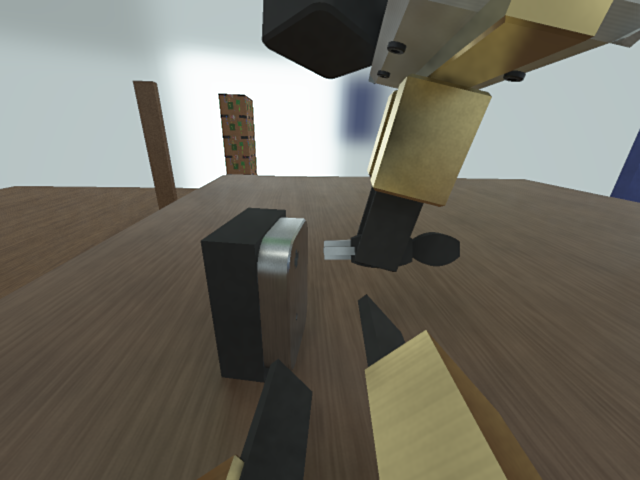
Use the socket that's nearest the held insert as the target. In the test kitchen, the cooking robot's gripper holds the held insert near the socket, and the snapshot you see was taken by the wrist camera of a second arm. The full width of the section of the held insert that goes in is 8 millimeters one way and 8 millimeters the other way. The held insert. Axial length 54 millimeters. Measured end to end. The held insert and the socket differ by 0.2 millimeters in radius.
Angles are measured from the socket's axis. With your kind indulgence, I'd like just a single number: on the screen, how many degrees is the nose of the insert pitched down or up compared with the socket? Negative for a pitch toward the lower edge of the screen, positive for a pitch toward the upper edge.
-4.7°
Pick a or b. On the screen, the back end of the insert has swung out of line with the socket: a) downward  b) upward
b
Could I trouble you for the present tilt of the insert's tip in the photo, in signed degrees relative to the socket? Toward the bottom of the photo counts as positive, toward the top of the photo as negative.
+4.7°
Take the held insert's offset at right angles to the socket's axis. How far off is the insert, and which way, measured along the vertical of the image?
4.8 mm toward the top
